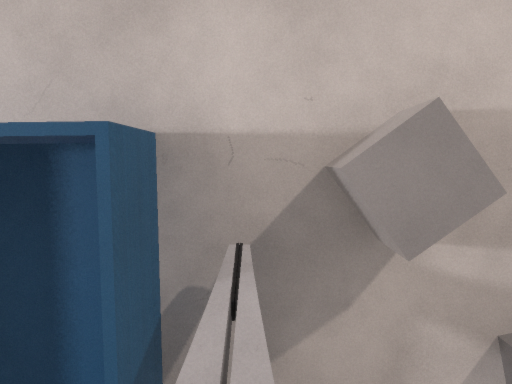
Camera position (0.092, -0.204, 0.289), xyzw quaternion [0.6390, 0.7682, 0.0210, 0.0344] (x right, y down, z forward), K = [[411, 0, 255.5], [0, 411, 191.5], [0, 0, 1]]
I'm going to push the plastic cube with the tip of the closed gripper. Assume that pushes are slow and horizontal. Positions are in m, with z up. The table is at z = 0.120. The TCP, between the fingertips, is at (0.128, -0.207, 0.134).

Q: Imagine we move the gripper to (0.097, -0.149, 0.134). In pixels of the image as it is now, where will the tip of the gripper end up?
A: (409, 199)

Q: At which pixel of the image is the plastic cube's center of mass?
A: (404, 177)

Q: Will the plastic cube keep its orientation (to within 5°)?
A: No.

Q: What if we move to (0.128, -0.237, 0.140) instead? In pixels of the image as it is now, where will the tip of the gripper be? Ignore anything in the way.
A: (161, 241)

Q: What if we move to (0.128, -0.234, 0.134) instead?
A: (170, 239)

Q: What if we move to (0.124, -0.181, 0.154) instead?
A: (316, 265)
